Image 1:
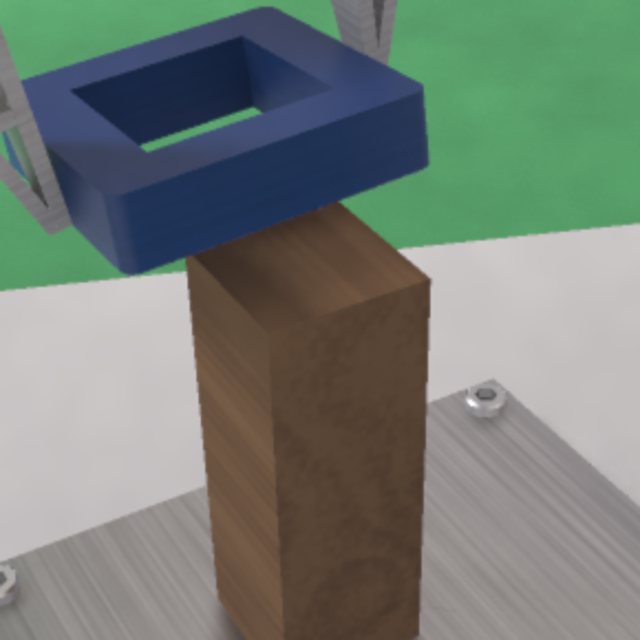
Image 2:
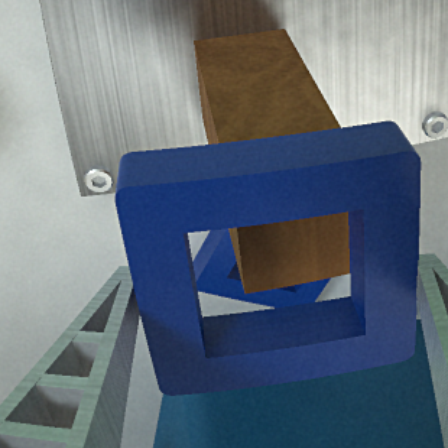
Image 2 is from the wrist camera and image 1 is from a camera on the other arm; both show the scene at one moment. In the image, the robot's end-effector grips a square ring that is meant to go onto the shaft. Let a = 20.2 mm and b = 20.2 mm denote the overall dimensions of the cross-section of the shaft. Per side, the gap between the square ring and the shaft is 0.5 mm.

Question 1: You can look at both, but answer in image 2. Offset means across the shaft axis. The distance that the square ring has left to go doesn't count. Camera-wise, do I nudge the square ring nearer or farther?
farther
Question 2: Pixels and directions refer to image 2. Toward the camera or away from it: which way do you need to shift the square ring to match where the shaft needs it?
Away
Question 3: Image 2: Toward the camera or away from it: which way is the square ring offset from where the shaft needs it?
Toward
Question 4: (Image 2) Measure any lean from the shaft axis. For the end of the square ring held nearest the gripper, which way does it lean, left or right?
left
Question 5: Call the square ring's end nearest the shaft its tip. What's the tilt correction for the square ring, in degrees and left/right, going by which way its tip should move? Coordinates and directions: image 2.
3° left
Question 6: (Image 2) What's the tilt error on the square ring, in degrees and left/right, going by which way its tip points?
3° right
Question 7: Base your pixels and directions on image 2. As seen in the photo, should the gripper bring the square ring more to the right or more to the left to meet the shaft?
It should bring it more to the right.
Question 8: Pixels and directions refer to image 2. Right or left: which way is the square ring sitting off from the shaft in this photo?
left
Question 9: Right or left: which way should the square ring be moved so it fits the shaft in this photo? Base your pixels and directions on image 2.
right
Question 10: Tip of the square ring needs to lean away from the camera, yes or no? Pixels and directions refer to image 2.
No
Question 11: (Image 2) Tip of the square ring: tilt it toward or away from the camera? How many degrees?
Toward, 6°
